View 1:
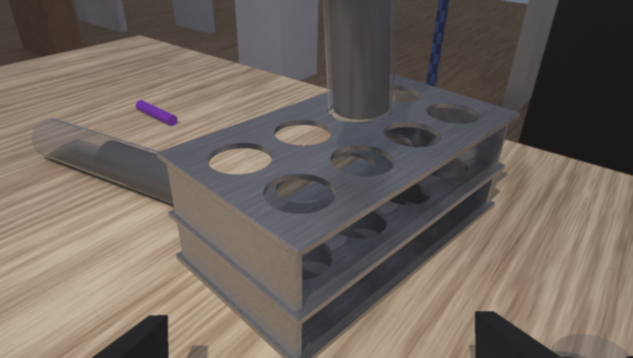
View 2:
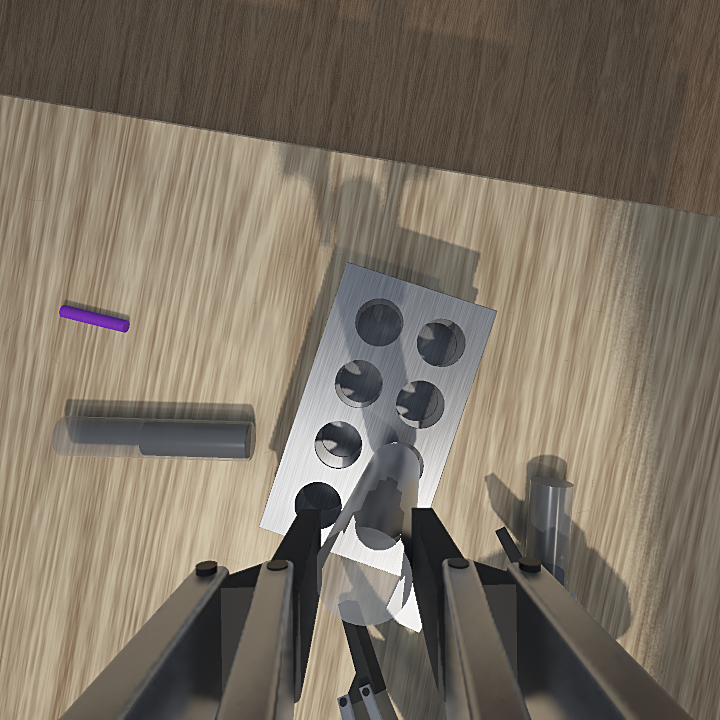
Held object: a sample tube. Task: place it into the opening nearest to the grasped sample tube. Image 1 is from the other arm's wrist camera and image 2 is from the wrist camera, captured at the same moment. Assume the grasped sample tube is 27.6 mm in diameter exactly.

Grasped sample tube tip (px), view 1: (361, 112)
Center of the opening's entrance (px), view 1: (362, 159)
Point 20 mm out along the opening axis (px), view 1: (365, 117)
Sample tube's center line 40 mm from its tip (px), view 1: (359, 13)
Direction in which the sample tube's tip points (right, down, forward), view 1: [0.06, 0.87, 0.48]
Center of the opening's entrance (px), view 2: (399, 465)
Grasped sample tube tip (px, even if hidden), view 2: (394, 468)
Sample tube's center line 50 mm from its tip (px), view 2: (387, 493)
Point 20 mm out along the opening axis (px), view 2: (400, 474)
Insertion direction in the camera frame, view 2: [0.04, -0.01, 1.00]
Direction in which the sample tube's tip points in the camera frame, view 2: [0.14, -0.01, 0.99]
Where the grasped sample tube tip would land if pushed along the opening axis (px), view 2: (393, 460)
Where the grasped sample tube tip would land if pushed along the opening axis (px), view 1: (357, 154)

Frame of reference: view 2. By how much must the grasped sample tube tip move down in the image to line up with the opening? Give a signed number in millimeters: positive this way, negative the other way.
+3.4

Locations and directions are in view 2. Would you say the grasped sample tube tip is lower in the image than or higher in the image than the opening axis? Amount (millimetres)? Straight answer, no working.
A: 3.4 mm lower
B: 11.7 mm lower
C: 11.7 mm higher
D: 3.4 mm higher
D

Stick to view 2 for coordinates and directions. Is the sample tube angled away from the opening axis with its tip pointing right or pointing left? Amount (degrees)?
Right, 5°

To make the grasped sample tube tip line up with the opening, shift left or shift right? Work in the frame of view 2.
Right
